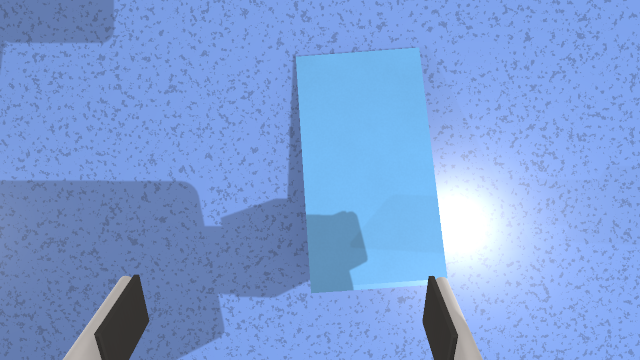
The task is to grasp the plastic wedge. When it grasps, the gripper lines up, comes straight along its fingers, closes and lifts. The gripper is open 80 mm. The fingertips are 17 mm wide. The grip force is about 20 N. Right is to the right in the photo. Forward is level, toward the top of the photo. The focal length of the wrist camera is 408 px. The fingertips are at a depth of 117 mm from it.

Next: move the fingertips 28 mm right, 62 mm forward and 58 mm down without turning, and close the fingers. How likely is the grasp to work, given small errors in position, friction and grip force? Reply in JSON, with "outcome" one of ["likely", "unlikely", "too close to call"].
{"outcome": "likely"}

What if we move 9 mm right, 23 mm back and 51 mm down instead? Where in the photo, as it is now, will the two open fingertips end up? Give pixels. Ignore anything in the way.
(222, 307) and (415, 308)

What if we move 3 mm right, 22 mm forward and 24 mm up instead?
(110, 242) and (470, 243)

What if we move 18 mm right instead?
(208, 297) and (488, 299)

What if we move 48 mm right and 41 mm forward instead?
(313, 153) and (601, 154)

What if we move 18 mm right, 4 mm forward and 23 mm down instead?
(227, 261) and (462, 262)

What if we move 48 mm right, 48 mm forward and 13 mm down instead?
(312, 130) and (572, 131)

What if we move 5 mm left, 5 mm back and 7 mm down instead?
(138, 303) and (400, 304)

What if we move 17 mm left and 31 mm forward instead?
(82, 190) and (368, 191)
